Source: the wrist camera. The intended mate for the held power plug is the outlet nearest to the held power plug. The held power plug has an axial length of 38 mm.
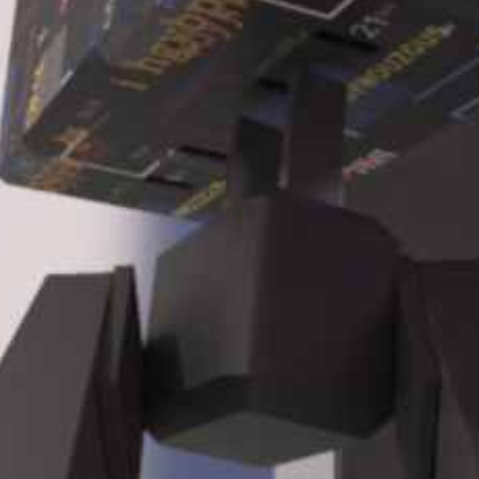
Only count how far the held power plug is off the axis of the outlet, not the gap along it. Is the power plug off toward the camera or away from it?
away
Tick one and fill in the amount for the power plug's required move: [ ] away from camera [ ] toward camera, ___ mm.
Toward camera, 6 mm
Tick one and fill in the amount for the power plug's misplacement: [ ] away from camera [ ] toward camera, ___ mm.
Away from camera, 6 mm
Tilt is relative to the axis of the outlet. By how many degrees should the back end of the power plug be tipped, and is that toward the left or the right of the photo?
2°, toward the right.
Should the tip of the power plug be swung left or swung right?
It should be swung left.
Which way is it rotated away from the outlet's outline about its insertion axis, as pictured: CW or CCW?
CW
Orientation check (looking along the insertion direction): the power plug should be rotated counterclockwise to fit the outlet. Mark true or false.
True
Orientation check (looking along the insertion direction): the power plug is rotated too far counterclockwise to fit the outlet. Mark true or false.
False
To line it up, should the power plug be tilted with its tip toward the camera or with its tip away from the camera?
Tilt it 6° with its tip toward the camera.
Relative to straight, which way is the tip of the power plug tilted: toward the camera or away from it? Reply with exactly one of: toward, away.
away
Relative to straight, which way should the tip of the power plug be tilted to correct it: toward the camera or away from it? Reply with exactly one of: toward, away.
toward
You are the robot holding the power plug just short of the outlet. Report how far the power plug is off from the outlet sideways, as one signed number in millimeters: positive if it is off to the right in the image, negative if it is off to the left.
-3 mm
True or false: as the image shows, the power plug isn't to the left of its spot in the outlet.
False
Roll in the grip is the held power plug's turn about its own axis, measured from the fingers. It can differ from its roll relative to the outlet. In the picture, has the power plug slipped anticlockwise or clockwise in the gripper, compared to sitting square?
clockwise
